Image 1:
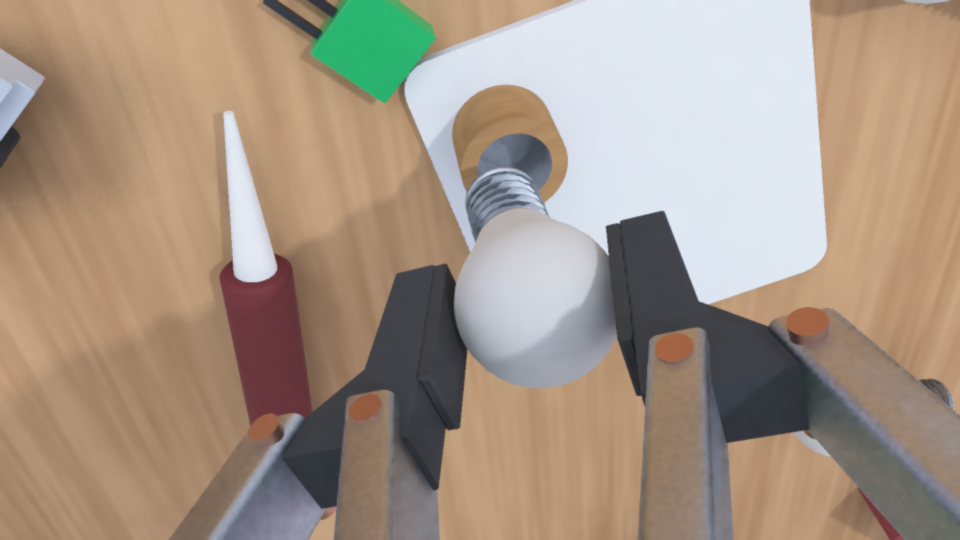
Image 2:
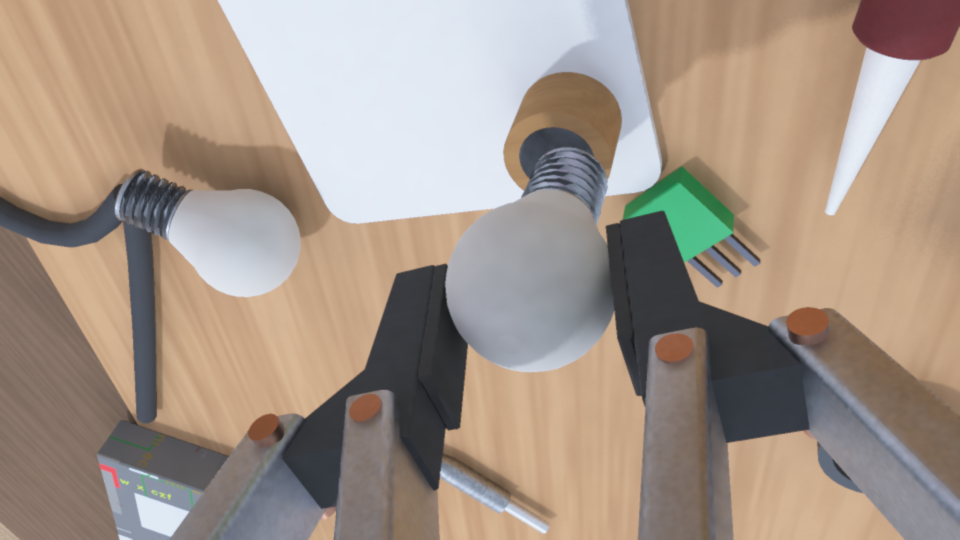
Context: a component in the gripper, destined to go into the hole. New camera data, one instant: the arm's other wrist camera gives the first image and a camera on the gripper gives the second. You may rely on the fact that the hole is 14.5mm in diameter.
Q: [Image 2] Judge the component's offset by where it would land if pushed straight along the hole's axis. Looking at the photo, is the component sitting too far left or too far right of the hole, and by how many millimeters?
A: Too far right, 3.5 mm

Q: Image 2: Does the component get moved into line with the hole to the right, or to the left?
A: left

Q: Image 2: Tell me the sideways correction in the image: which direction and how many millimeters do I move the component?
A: Left, 3.5 mm

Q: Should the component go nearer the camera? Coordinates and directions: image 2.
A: No

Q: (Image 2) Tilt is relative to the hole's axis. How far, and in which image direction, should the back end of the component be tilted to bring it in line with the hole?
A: 2° to the right

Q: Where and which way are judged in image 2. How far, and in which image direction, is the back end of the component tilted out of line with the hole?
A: 2° to the left

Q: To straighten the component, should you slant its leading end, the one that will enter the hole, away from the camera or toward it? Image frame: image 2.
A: toward

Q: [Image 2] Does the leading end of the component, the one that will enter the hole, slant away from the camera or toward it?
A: away
